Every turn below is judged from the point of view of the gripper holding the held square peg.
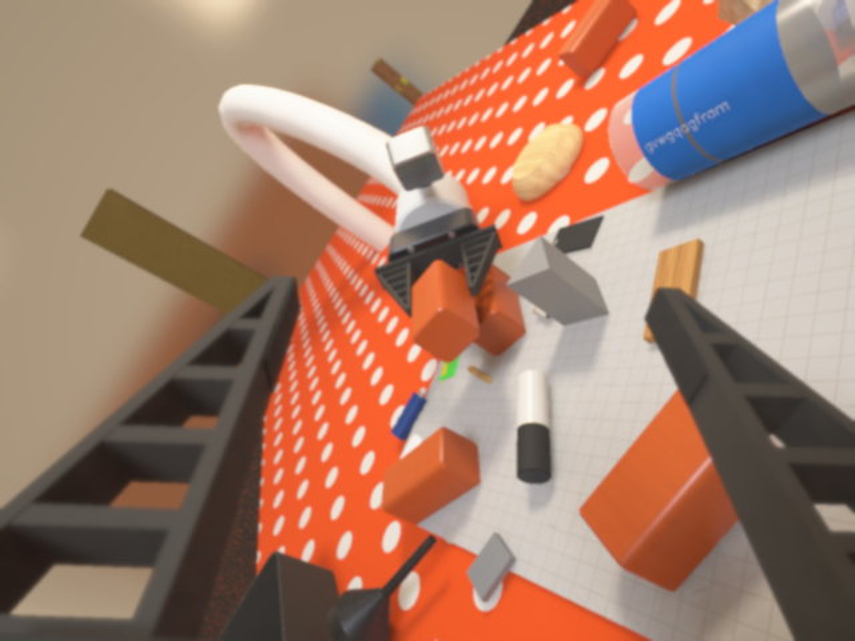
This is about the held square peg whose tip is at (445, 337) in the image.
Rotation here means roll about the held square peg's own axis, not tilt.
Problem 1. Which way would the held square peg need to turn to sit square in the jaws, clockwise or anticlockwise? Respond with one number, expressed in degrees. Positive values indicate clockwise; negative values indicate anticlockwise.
-31
